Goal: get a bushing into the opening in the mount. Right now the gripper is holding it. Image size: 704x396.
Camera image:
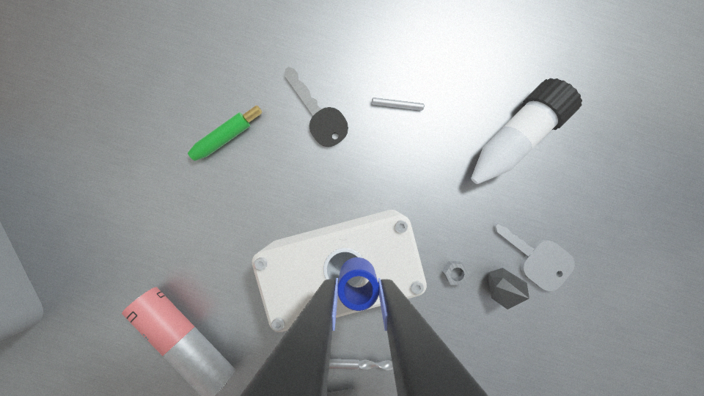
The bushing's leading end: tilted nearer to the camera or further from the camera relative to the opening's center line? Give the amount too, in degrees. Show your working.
If it were straight, the bushing would be seen about 17° from end-on
It's seen about 16° from end-on
Its rear end leans 17 - 16 = 1° nearer to the camera, so its leading end points further from the camera
So: Further, 1 deg
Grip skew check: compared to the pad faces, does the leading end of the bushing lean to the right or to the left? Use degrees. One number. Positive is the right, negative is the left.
0
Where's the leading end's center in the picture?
(357, 275)
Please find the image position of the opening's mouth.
(344, 269)
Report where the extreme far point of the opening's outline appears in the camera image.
(344, 287)
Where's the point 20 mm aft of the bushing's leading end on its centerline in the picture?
(358, 289)
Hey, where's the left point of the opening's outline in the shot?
(326, 269)
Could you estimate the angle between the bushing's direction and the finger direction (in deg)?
10 deg
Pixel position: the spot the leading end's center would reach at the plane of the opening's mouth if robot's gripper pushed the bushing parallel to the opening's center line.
(357, 269)
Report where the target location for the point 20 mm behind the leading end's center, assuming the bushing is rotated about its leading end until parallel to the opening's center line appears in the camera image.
(358, 289)
